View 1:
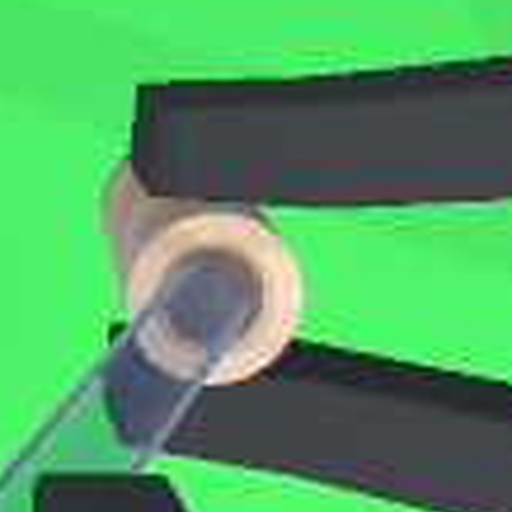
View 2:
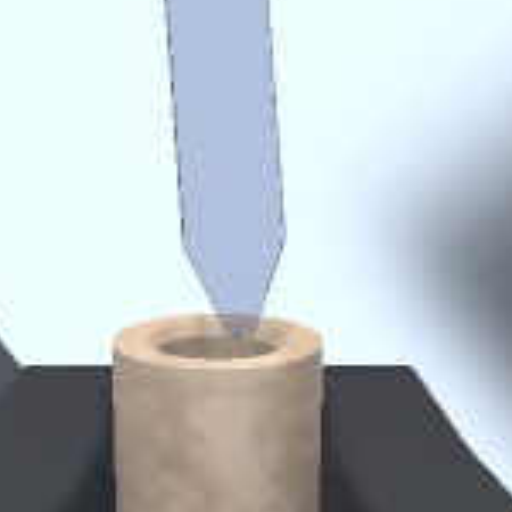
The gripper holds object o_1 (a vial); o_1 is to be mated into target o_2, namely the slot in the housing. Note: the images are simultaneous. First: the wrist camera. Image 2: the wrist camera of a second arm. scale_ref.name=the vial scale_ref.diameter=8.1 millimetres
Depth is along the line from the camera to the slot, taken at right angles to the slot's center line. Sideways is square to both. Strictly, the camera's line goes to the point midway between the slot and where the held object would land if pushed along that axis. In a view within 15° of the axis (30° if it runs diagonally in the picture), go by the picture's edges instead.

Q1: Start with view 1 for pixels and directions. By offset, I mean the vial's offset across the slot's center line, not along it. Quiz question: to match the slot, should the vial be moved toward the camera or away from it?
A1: Away from it
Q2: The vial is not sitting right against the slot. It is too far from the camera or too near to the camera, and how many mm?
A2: Too near to the camera, by 1 mm.
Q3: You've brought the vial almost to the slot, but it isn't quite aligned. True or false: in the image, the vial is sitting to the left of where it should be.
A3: False
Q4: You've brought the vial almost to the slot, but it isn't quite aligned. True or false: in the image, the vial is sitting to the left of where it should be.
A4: False
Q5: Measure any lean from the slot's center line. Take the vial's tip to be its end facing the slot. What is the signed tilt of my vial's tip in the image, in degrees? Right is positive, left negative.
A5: 18°
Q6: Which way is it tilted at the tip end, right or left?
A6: right
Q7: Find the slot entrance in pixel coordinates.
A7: (214, 299)
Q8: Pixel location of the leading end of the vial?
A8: (220, 282)
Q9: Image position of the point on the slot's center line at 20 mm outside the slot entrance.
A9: (240, 357)
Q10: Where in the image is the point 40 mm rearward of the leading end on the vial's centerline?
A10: (111, 424)
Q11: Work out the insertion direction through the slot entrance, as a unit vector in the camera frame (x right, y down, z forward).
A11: [0.00, -0.35, 0.94]
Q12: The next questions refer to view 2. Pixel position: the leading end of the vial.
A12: (241, 335)
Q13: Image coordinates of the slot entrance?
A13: (217, 339)
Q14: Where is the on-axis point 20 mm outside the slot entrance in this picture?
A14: (217, 79)
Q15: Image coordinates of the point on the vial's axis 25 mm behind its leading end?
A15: (217, 16)
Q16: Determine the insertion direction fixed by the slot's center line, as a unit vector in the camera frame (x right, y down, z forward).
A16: [0.00, 0.95, 0.32]
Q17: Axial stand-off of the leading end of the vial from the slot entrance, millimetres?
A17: 0 mm
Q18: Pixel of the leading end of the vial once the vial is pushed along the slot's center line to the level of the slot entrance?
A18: (240, 340)
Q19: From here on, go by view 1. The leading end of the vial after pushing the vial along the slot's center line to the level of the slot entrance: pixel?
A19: (220, 281)
